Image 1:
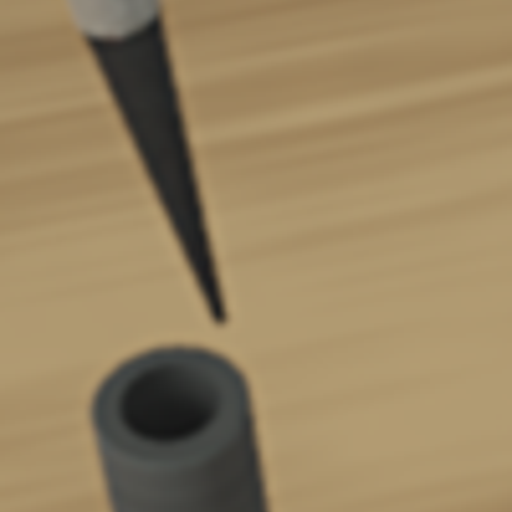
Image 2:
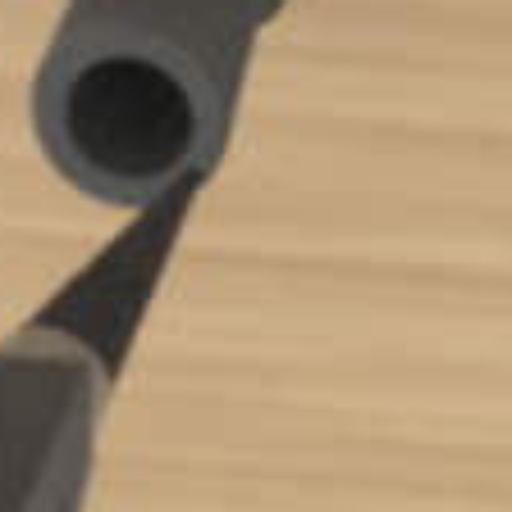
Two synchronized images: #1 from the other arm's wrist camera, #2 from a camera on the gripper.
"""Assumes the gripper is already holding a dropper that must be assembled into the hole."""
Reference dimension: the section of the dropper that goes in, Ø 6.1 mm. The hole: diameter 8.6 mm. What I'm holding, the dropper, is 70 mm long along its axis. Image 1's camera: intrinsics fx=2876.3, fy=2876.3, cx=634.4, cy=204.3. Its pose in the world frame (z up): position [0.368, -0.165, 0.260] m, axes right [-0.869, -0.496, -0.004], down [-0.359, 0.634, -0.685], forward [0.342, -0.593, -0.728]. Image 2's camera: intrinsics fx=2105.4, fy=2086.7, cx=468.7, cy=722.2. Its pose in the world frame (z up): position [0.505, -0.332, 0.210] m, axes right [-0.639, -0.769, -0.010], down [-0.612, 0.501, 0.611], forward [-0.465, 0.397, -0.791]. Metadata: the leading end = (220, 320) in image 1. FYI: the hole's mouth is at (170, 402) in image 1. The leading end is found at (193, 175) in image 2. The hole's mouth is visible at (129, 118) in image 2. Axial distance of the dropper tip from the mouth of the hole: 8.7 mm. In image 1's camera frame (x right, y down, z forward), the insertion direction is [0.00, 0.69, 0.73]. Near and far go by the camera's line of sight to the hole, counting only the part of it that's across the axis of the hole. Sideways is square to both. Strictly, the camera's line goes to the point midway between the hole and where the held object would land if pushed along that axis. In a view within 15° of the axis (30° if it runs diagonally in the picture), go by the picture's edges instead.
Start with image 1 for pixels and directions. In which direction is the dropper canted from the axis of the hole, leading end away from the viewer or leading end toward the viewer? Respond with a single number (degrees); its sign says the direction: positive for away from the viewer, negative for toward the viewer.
-4.1

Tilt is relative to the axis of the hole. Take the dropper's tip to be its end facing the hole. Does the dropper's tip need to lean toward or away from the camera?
It needs to lean away from the camera.

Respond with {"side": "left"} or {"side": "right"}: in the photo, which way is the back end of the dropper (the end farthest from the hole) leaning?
{"side": "left"}

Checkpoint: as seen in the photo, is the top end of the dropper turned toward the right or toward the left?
left
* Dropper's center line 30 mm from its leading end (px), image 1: (130, 47)
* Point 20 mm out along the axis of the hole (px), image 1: (139, 241)
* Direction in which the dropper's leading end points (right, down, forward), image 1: [0.13, 0.71, 0.69]
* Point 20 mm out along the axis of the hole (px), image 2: (83, 245)
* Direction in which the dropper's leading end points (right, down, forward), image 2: [0.11, -0.54, 0.84]
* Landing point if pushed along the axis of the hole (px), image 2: (207, 123)
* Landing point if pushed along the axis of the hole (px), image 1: (232, 388)

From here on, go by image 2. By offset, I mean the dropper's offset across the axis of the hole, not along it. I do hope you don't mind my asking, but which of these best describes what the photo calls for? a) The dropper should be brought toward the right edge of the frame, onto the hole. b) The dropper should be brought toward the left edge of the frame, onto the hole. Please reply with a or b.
b

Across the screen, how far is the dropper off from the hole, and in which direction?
5.0 mm to the right
